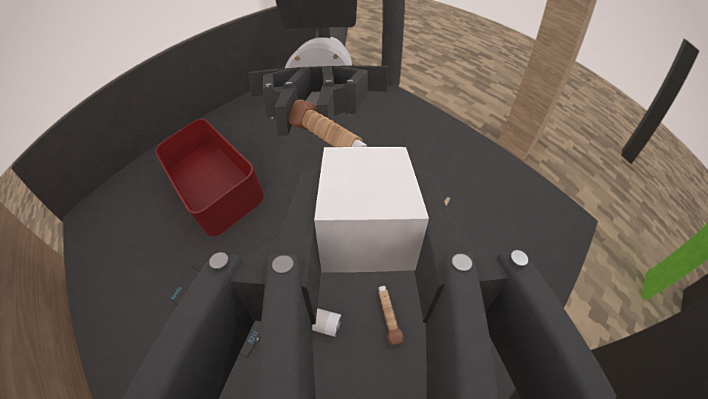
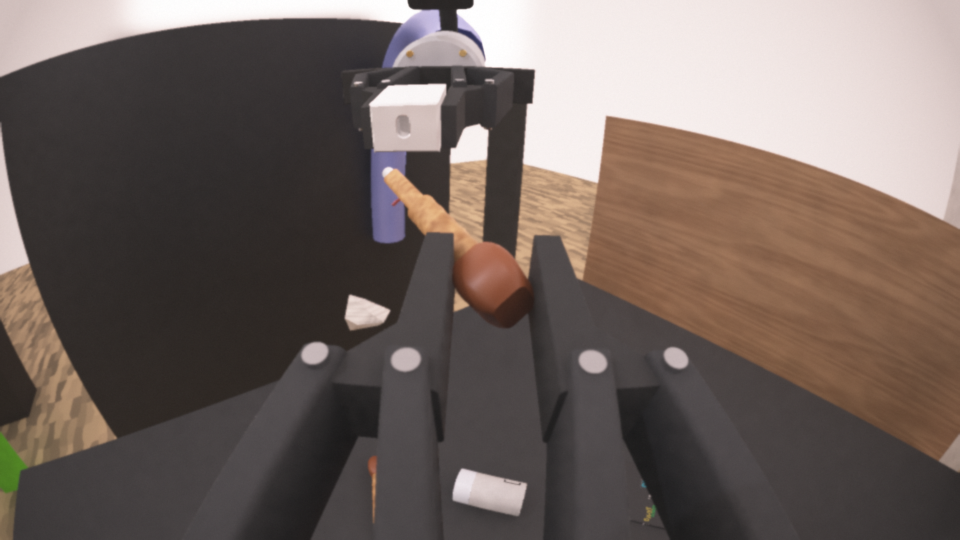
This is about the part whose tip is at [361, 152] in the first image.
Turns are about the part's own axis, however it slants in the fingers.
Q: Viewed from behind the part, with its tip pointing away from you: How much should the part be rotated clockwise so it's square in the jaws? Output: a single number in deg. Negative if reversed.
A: +30
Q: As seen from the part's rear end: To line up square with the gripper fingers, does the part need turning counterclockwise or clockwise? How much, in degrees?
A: clockwise, 30 deg
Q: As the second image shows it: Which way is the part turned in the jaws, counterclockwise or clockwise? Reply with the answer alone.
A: counterclockwise
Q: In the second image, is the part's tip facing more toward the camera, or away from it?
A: away
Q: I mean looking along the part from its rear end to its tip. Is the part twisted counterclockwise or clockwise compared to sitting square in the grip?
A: counterclockwise
